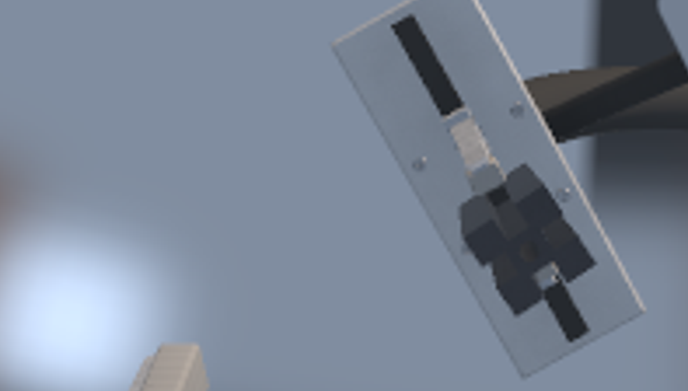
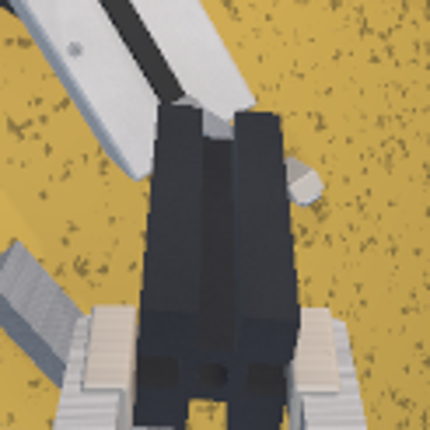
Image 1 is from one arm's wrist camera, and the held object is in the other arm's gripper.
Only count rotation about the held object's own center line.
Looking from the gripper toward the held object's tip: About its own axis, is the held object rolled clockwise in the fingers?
yes
